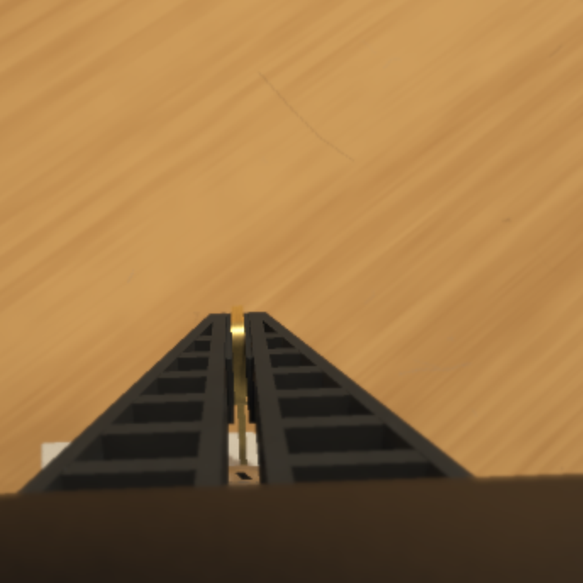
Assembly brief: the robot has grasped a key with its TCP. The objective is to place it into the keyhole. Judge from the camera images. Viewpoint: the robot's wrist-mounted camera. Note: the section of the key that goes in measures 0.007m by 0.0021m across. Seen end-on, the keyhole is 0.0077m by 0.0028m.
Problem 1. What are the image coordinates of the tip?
[243, 463]
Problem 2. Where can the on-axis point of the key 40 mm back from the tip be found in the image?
[237, 327]
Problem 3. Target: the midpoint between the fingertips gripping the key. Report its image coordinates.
[238, 341]
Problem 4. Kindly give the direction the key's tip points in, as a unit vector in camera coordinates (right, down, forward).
[0.05, 0.94, 0.32]
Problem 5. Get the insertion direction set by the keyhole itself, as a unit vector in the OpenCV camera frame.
[0.00, 1.00, 0.05]
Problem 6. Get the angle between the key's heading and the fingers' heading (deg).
90°
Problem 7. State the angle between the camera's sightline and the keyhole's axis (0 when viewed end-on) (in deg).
75°
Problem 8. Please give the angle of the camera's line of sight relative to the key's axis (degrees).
60°
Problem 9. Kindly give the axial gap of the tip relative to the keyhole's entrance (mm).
2.1 mm
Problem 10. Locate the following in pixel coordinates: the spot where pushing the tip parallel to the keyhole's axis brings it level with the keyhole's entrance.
[243, 470]
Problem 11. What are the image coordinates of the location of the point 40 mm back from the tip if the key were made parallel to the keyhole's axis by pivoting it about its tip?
[244, 320]
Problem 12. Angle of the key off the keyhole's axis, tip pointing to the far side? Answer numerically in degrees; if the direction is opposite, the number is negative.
16
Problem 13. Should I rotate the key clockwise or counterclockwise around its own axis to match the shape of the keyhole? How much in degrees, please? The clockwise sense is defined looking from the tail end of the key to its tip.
Can't tell exactly from this view: probably between 2° counterclockwise and 34° counterclockwise. A closer look or another angle would help.
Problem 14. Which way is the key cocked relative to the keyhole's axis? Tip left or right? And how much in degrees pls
Right, 2°
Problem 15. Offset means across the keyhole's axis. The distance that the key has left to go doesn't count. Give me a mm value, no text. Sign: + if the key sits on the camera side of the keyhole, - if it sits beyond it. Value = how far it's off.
-5.3
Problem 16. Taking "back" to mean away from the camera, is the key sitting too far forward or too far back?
too far back
